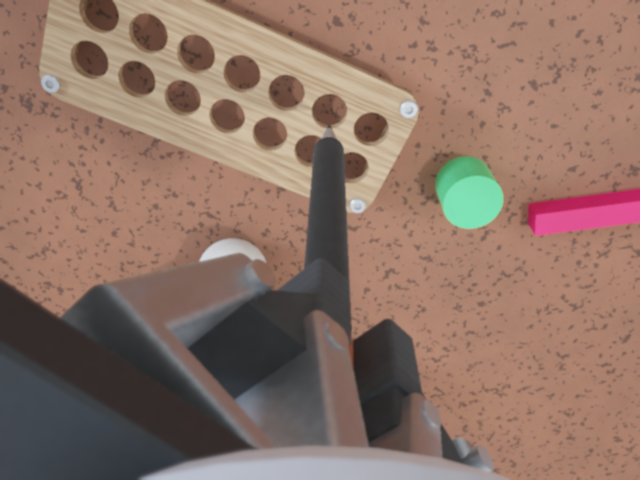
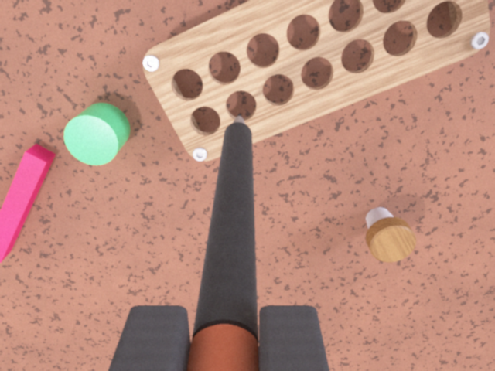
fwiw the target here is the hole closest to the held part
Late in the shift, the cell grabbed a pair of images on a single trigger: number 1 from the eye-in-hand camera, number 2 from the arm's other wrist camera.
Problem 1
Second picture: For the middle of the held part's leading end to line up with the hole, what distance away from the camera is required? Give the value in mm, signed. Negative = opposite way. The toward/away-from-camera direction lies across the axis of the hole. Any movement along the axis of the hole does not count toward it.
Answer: 0
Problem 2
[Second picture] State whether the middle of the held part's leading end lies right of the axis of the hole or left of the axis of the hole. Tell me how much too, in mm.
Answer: Left, 1 mm
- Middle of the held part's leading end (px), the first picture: (329, 126)
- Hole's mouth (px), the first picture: (329, 111)
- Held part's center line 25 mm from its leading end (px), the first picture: (328, 151)
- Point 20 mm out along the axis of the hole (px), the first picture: (329, 129)
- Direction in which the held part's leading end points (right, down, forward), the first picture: [0.02, -0.52, 0.85]
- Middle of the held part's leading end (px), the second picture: (239, 115)
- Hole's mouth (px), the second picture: (241, 106)
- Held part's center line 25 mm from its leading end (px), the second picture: (238, 135)
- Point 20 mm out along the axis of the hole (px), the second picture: (240, 119)
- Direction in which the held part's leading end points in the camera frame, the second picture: [0.00, -0.47, 0.88]
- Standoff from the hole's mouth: 15 mm
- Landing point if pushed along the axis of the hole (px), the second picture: (239, 105)
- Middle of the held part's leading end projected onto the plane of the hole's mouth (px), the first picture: (329, 113)
